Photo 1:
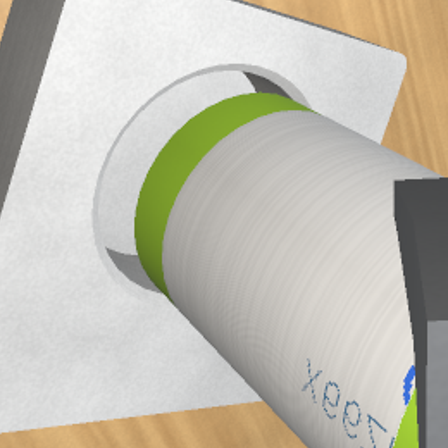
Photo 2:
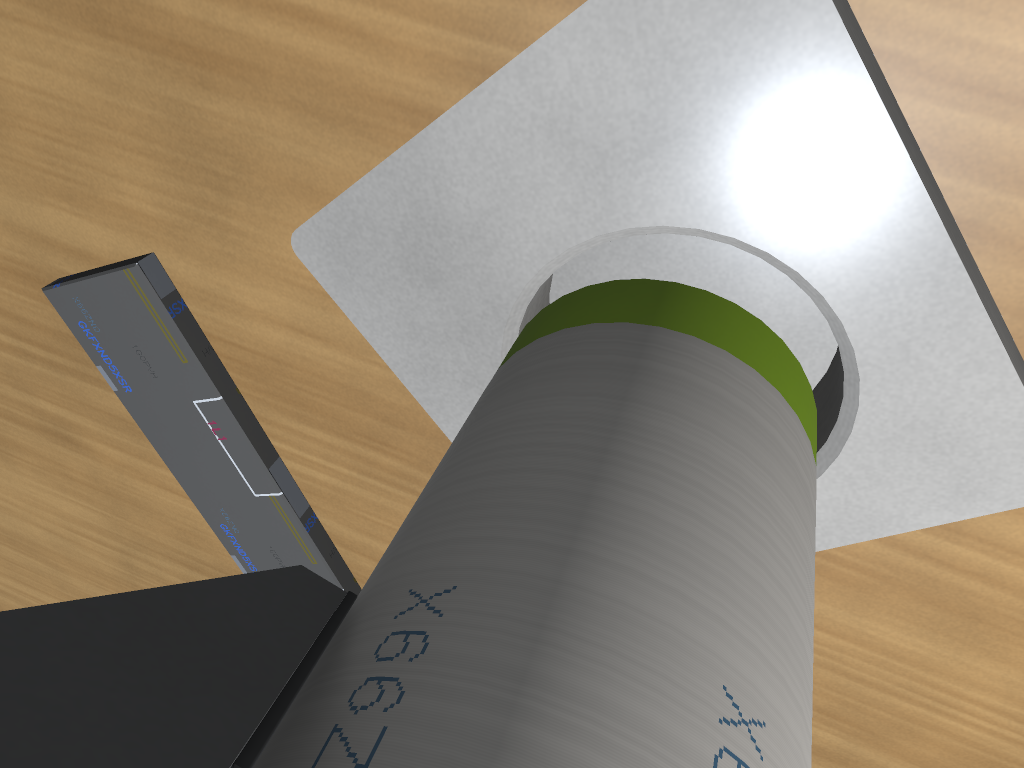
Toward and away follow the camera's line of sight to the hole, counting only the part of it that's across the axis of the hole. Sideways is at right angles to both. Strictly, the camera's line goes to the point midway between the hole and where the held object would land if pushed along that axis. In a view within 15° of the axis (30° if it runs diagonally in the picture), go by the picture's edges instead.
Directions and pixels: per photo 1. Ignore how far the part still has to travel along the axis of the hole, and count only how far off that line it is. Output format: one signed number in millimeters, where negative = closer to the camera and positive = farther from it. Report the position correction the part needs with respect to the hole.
-1.5
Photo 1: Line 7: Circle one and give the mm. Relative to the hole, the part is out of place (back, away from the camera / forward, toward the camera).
Back, away from the camera, 1.5 mm
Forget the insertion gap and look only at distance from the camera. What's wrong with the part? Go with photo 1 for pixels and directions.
Too far from the camera.
